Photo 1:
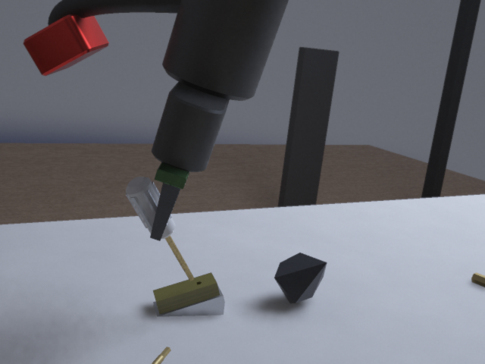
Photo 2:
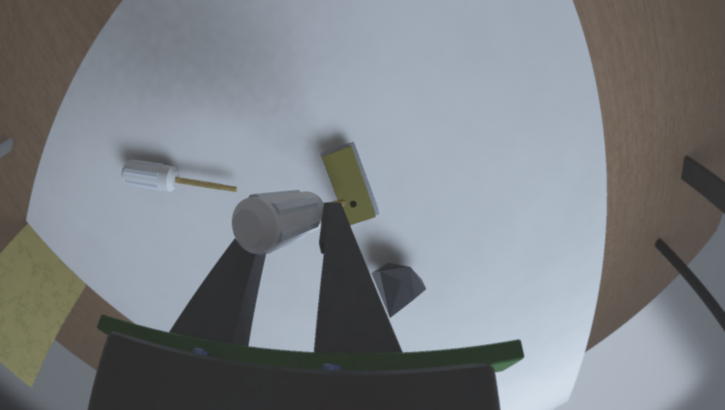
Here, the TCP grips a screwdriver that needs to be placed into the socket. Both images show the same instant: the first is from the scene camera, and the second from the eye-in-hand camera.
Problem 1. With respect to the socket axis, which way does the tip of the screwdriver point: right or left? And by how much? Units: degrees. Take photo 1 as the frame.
12.5° right
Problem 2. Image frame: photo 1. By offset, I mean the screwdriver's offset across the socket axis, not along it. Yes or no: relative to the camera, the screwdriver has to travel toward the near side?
No
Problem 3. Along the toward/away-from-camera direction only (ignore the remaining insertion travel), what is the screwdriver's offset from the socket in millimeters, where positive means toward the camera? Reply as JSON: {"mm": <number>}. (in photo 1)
{"mm": 4.4}
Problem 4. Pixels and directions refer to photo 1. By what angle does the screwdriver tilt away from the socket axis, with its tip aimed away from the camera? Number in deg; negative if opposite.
11.8
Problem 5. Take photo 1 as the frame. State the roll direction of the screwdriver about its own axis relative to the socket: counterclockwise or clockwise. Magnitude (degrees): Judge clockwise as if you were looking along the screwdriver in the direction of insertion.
Unclear from this view: somewhere between 36.0° clockwise and 1.0° clockwise. A closer look or another angle would help.
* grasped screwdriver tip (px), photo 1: [191, 279]
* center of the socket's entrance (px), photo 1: [198, 283]
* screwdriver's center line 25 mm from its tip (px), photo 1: [176, 252]
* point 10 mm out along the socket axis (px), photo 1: [195, 270]
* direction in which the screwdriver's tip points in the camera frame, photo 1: [0.36, 0.78, 0.52]
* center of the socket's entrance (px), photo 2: [353, 204]
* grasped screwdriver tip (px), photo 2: [343, 202]
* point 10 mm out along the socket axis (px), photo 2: [352, 208]
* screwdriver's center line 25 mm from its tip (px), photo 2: [325, 207]
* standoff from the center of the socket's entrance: 6.6 mm
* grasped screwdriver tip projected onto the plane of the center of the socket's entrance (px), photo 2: [343, 199]
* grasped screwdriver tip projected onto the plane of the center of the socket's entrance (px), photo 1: [193, 287]
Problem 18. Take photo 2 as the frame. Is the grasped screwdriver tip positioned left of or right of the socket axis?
left
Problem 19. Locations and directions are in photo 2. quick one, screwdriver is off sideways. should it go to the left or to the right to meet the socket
to the right
